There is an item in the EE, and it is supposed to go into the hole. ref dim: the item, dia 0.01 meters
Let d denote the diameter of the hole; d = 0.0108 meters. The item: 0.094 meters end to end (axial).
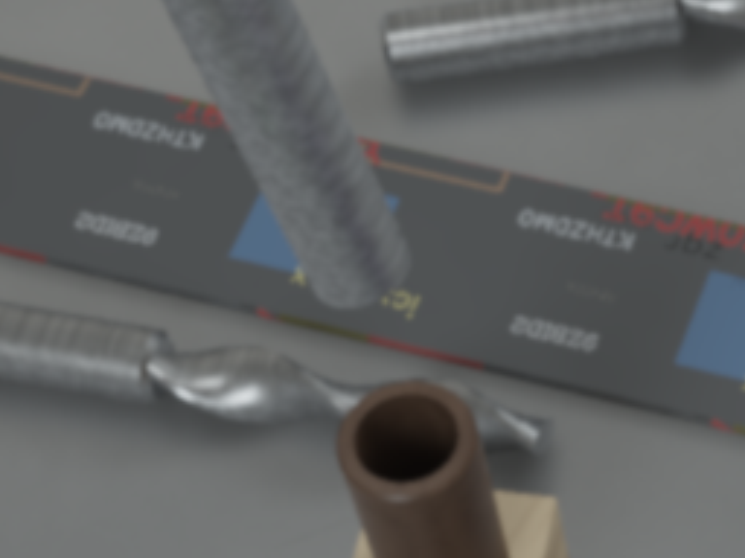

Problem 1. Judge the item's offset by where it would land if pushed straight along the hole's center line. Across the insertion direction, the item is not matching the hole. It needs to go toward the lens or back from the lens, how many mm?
Toward the lens, 7 mm.

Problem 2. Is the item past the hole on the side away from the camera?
Yes

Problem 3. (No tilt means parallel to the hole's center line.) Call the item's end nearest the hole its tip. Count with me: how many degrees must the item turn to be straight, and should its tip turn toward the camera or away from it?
9 degrees, away from the camera.

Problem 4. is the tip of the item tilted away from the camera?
no

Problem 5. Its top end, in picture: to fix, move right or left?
right

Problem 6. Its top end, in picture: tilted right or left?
left

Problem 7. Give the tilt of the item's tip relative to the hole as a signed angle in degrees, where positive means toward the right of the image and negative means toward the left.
+7°
